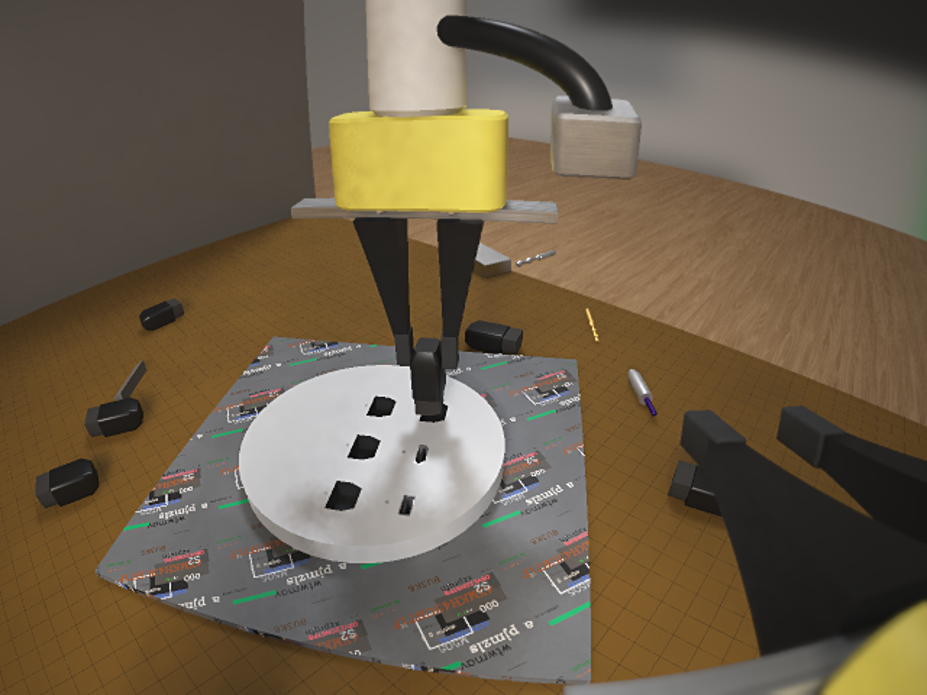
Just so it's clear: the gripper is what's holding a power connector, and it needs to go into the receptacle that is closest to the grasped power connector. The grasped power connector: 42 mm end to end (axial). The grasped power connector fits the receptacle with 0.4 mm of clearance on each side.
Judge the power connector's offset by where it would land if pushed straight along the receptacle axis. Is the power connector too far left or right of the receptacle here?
left

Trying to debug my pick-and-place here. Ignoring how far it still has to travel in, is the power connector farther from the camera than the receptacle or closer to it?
Closer

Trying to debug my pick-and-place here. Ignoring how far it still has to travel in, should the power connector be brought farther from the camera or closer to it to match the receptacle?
Farther

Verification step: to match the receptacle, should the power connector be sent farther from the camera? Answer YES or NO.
YES
